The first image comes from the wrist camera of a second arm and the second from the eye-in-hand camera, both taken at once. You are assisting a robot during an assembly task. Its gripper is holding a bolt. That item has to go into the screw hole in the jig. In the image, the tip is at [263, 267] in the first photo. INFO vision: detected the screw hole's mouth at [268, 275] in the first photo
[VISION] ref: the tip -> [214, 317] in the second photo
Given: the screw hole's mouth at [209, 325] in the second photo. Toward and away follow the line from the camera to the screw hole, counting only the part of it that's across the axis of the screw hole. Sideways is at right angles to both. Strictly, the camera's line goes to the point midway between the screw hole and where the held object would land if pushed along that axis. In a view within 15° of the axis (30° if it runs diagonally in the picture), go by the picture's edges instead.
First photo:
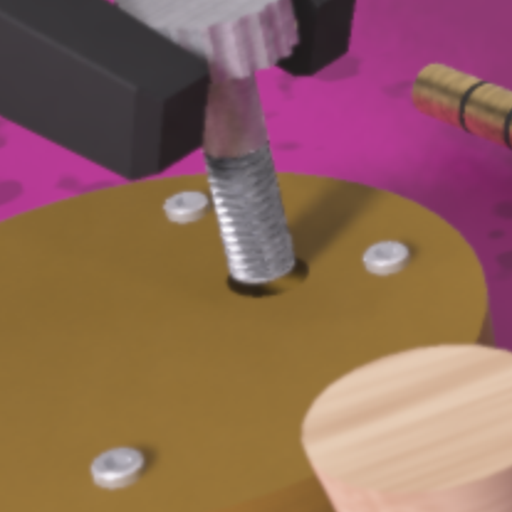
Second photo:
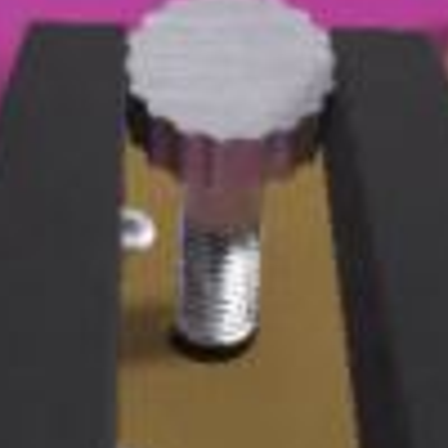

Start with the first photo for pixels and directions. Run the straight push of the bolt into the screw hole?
Yes. It's lined up and straight, so slide it straight in.
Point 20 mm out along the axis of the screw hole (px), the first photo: [224, 82]
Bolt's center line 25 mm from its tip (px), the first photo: [207, 20]
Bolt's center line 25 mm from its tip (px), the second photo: [229, 89]
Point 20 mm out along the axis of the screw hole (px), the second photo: [220, 148]
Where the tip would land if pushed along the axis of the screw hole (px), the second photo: [214, 326]
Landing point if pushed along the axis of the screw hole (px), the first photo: [265, 277]
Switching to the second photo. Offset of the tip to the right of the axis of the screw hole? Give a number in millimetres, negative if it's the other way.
0.3
